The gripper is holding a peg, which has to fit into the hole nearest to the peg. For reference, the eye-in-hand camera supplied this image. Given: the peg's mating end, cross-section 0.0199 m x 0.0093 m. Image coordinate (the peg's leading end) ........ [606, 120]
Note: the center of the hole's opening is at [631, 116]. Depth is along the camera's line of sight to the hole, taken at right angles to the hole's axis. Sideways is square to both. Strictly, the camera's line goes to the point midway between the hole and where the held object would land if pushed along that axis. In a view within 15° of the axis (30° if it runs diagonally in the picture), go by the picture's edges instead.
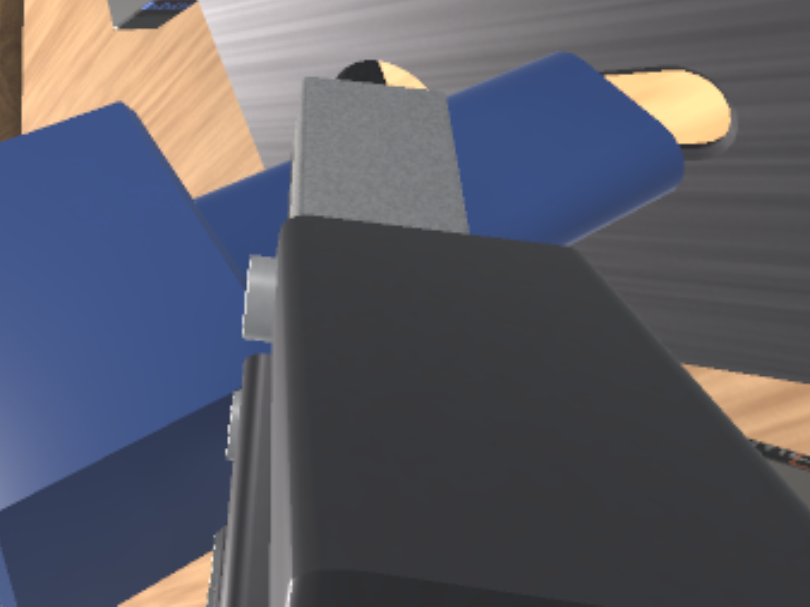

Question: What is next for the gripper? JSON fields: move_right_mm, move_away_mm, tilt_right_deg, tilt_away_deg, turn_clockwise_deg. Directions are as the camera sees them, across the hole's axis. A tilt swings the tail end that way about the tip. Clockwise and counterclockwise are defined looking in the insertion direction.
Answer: {"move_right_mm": 1.6, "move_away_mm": 1.3, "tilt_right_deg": 15, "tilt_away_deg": -9, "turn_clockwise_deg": -39}
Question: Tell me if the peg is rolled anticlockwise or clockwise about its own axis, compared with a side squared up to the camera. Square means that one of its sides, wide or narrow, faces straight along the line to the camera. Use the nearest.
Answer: anticlockwise
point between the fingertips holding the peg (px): [350, 191]
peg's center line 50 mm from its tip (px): [215, 300]
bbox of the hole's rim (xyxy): [549, 74, 727, 154]
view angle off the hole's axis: 35 deg
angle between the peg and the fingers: 55 deg
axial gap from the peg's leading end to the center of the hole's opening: 5.4 mm
